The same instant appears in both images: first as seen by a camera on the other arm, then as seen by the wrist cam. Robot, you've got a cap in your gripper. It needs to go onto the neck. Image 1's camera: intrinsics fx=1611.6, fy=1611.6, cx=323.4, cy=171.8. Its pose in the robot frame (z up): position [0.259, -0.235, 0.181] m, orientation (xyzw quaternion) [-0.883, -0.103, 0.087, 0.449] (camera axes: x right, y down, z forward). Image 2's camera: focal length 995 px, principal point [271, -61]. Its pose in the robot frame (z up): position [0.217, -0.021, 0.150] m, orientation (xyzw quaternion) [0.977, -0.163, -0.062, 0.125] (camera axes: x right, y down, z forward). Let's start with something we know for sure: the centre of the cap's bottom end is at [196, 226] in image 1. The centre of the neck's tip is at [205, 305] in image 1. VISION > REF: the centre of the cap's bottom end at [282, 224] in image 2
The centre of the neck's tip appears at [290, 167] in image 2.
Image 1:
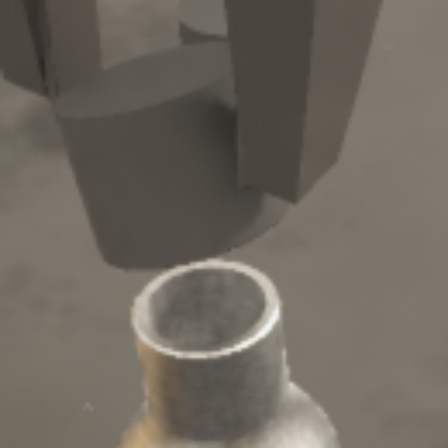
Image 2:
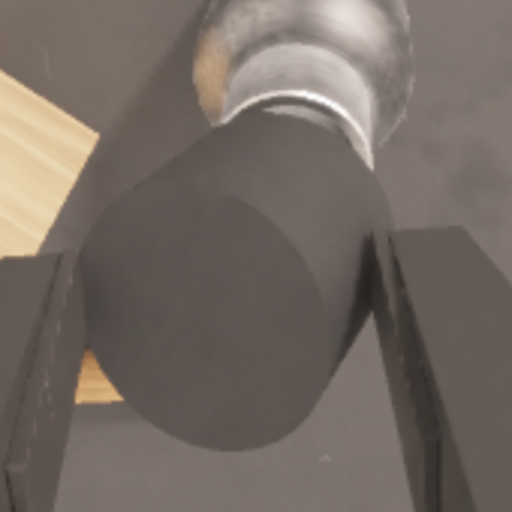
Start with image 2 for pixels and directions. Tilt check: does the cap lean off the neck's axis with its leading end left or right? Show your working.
Leading end at [282, 224]
20 mm back along its center line: [203, 310]
If it were straight, that would be at [268, 340]
The difference has a component of 68.1 px left
At about 10.64 px/mm, that's 68.1 / 10.64 = 6.4 mm
Its tail end leans asin(6.4 / 20) = 19° that way, so its leading end points right
=> Right
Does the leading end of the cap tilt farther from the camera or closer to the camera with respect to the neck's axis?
Farther
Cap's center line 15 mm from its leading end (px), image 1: [164, 123]
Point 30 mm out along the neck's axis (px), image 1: [181, 126]
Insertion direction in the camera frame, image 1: [0.06, 0.81, 0.58]
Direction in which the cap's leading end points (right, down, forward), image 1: [0.25, 0.91, 0.33]
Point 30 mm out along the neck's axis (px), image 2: [271, 317]
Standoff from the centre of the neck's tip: 13.7 mm
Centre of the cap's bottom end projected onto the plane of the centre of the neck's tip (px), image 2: [290, 166]
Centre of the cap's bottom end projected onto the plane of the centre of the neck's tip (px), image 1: [206, 304]
